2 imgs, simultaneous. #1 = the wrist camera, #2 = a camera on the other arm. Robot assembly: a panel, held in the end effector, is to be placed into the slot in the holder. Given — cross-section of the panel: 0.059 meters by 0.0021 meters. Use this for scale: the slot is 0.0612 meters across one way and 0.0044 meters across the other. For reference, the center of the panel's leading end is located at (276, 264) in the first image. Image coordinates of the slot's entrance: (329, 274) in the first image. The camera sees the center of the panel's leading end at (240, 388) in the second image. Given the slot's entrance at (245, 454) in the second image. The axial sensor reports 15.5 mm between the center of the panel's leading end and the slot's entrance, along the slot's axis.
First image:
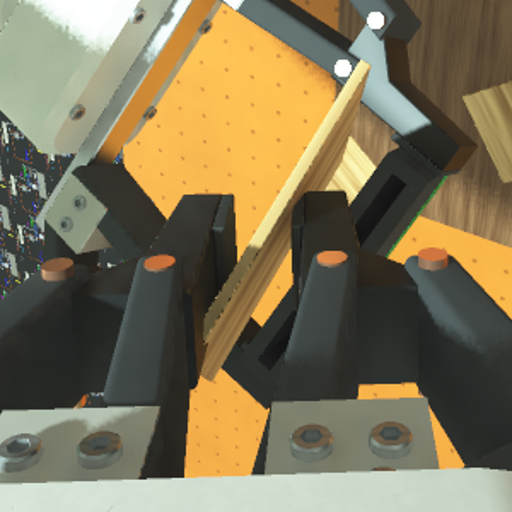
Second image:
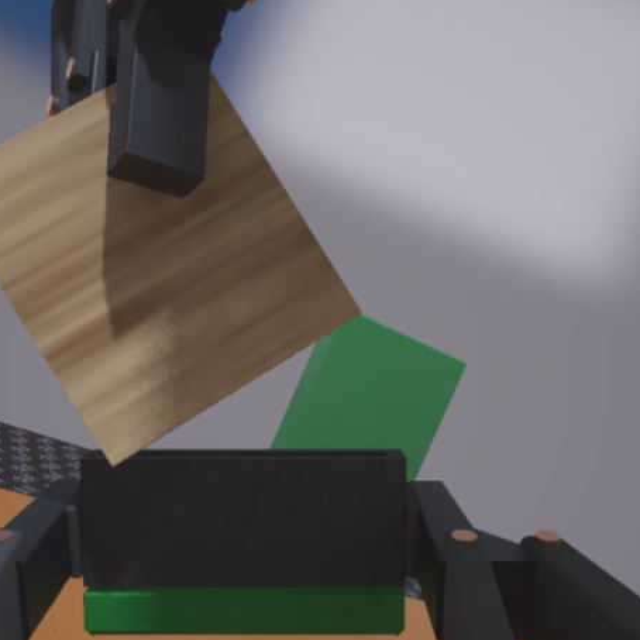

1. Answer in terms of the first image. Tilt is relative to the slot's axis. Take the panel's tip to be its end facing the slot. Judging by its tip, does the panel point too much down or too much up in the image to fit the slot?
down
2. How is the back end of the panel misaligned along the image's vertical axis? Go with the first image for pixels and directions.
Tilted up
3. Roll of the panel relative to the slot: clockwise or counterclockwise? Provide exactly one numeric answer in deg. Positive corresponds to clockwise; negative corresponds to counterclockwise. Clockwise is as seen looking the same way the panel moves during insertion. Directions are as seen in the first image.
-9
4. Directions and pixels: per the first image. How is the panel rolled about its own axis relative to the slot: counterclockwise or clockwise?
counterclockwise
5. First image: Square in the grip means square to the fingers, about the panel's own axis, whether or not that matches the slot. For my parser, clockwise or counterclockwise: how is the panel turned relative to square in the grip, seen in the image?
clockwise
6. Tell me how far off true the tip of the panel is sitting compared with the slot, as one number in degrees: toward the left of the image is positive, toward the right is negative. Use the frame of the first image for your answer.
22°
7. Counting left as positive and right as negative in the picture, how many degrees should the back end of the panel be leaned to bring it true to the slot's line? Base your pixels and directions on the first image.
22°
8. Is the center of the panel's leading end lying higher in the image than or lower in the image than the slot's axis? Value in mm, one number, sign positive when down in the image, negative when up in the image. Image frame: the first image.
-6
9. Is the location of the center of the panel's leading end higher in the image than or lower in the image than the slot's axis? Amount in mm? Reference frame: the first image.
higher, 6 mm
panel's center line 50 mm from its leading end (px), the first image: (279, 222)
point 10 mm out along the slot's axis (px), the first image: (315, 285)
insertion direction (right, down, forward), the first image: [0.30, -0.03, 0.95]
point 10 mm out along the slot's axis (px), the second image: (245, 408)
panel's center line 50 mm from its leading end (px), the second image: (110, 179)
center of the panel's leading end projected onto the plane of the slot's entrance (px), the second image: (241, 463)
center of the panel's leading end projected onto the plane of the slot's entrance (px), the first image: (300, 249)
